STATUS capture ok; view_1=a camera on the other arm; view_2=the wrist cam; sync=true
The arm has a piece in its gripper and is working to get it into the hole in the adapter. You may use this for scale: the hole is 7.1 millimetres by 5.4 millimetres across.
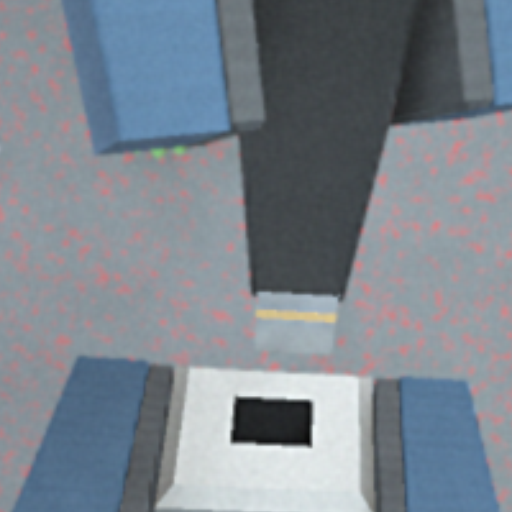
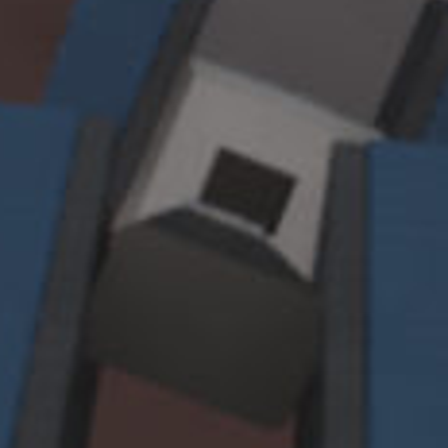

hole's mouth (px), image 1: [272, 421]
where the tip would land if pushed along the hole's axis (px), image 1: [288, 389]
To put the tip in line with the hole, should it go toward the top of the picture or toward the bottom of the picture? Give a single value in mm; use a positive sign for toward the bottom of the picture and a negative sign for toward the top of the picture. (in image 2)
-3.0
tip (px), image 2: [213, 240]
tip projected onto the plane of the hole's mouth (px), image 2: [214, 228]
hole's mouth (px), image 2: [246, 191]
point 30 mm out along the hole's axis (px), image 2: [249, 240]
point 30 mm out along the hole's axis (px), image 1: [293, 144]
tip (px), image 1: [293, 334]
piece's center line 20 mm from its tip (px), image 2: [209, 280]
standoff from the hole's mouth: 7.1 mm
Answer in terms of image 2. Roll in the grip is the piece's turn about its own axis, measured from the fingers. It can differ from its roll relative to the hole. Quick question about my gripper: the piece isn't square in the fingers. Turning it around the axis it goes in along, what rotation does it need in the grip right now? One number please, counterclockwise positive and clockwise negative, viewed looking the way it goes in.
17°
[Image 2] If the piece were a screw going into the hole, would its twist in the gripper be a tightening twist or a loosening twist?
It would be a tightening twist of 17 degrees.
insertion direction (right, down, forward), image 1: [-0.11, 0.76, 0.64]
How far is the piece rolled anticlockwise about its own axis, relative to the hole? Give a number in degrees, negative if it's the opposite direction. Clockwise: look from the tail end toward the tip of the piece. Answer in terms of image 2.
0
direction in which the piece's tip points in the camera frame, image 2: [-0.08, 0.06, 0.99]
